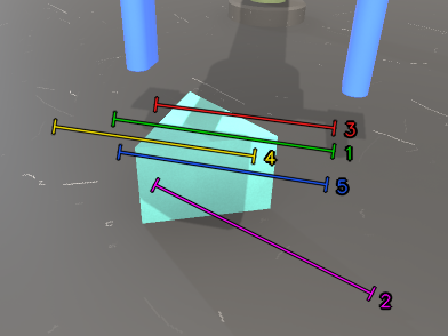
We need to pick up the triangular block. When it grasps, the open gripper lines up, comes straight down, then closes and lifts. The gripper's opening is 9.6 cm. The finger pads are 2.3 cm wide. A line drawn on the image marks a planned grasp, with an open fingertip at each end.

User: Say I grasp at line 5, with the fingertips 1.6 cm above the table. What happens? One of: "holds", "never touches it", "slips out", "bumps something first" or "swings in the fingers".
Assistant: holds
